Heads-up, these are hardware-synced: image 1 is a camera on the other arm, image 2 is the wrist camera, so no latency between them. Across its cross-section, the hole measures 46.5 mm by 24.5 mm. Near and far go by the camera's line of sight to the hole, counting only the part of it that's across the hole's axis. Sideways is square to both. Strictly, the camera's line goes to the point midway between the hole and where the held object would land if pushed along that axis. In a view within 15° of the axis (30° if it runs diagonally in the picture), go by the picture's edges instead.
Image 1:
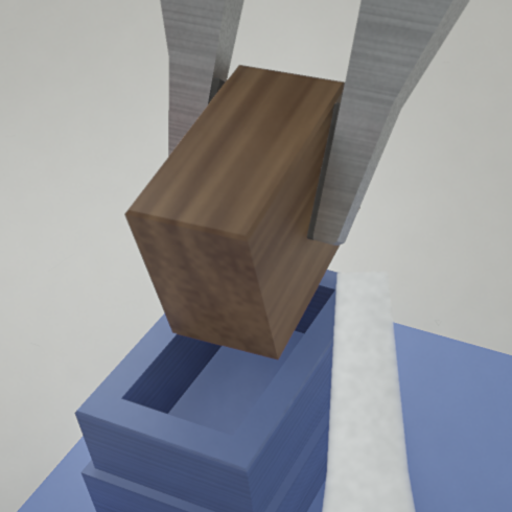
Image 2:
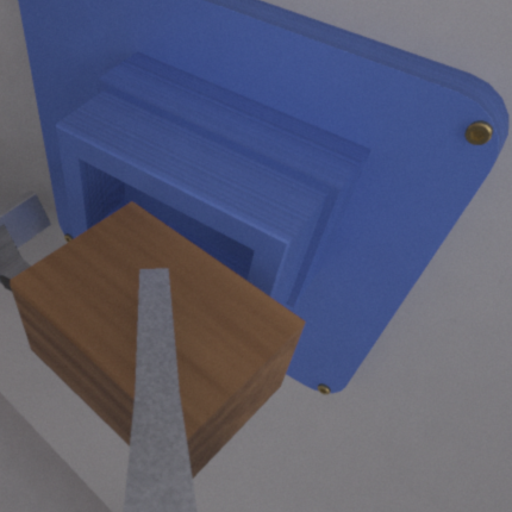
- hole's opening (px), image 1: (235, 340)
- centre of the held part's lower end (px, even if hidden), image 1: (271, 269)
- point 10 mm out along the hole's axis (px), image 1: (230, 303)
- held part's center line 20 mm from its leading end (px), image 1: (255, 197)
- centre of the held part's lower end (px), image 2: (208, 291)
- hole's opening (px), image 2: (159, 240)
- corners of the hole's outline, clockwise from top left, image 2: (78, 158), (254, 250), (237, 318), (87, 232)
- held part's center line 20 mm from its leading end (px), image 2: (142, 346)
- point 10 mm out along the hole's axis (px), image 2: (133, 266)
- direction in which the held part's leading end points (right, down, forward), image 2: [0.70, -0.55, 0.46]
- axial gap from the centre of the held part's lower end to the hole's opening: 6.0 mm
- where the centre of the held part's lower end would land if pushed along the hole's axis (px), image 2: (222, 274)
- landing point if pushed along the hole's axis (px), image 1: (273, 291)

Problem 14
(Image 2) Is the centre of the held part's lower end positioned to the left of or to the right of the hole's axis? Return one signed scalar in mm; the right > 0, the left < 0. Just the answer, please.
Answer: 16.0

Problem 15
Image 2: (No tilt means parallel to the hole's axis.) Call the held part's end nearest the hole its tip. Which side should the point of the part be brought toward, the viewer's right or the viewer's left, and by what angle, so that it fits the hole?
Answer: The viewer's left, 9°

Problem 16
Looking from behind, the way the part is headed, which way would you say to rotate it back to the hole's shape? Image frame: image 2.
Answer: Clockwise.

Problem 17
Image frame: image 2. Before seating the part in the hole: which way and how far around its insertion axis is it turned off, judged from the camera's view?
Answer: counterclockwise 2°
